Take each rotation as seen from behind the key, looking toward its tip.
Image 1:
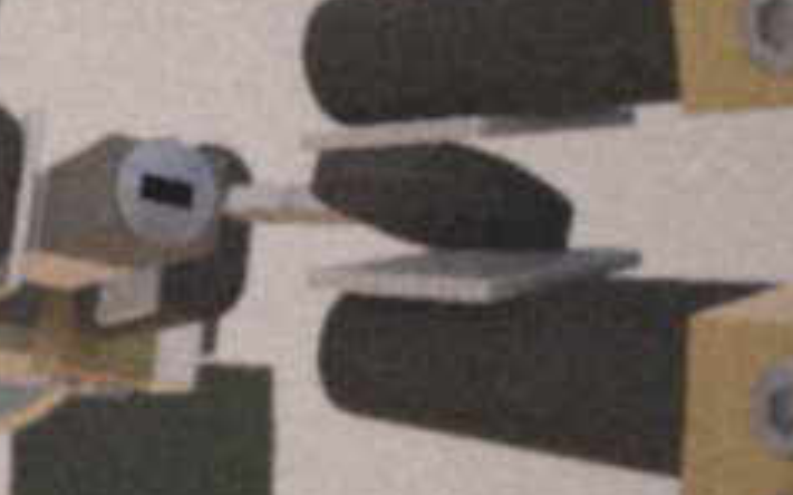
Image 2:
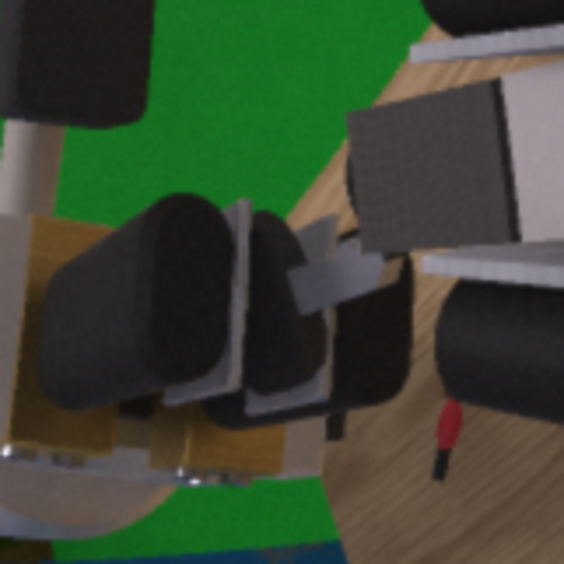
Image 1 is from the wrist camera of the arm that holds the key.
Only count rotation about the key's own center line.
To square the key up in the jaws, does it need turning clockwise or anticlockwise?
Anticlockwise

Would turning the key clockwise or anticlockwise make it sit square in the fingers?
Anticlockwise

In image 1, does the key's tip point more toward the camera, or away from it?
Away
